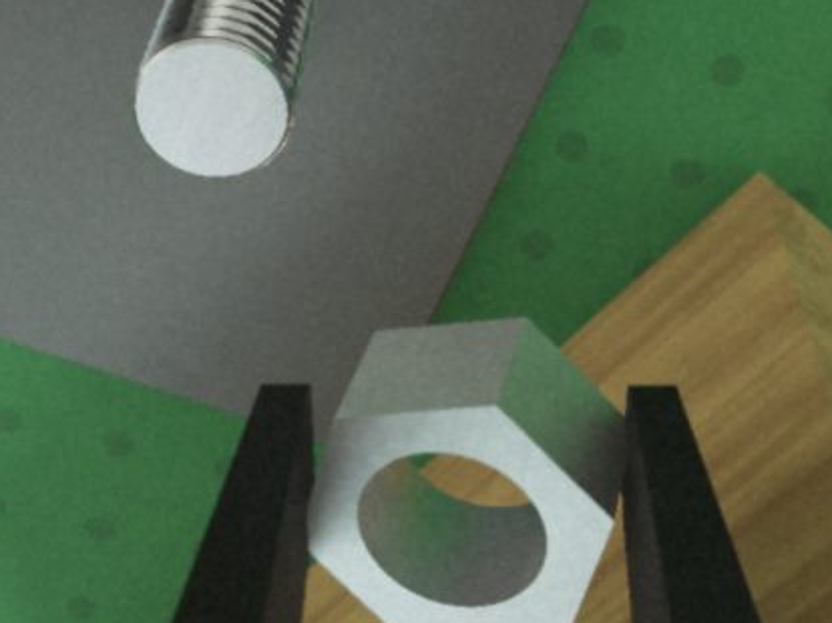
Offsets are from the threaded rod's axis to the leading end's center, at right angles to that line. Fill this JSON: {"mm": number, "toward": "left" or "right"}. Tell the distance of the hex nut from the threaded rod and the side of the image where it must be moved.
{"mm": 22, "toward": "left"}
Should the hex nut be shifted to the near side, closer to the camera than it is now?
Yes
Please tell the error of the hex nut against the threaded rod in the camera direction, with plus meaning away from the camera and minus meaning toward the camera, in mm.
+17 mm
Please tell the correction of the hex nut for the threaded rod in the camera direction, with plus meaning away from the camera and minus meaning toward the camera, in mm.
-17 mm
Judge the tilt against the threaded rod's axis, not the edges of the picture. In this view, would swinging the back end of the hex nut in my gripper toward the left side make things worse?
Yes
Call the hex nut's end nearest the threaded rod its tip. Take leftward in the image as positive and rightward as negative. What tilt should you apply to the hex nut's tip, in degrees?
12°
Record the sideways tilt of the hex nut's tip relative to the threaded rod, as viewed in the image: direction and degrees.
Right, 12°
